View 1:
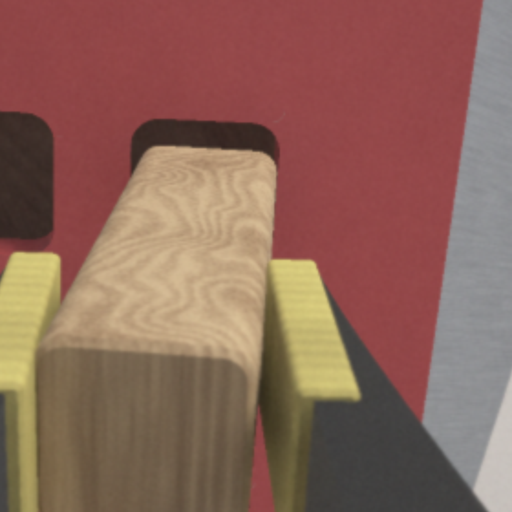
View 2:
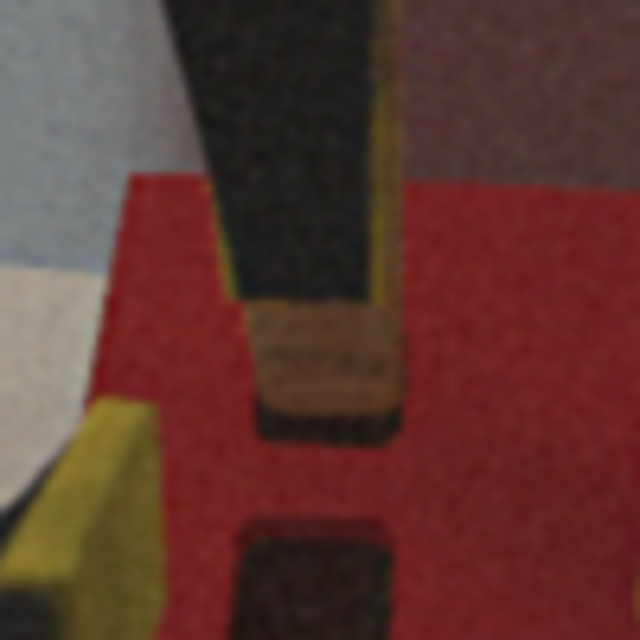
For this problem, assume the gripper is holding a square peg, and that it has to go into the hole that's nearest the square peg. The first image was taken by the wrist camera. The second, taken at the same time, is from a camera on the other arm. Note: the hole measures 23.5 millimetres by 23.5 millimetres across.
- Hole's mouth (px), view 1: (202, 193)
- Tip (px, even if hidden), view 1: (206, 213)
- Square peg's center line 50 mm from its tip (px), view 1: (168, 348)
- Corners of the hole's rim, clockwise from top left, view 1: (130, 117), (282, 124), (270, 265), (126, 259)
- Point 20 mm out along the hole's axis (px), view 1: (205, 234)
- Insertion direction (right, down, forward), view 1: [-0.03, -0.38, 0.93]
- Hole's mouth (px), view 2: (329, 380)
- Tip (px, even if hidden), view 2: (333, 352)
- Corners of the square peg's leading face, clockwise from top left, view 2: (275, 295), (399, 298), (395, 411), (265, 408)
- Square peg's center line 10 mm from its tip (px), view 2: (330, 320)
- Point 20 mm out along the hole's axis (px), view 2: (323, 304)
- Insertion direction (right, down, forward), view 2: [-0.04, 0.49, 0.87]
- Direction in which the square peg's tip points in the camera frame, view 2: [-0.03, 0.40, 0.92]
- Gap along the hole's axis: 7 mm
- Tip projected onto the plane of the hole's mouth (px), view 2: (335, 377)
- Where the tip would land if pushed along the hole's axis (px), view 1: (205, 199)
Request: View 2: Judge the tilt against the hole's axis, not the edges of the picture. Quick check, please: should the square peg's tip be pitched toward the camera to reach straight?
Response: Yes
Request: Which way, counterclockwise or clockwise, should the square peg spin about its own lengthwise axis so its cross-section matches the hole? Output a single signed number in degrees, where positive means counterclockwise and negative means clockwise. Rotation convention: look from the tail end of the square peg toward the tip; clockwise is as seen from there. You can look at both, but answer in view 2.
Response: -1
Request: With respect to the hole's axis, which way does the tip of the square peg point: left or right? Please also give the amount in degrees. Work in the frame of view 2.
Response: Right, 1 degree
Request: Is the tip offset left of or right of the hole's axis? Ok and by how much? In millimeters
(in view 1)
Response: 0 mm
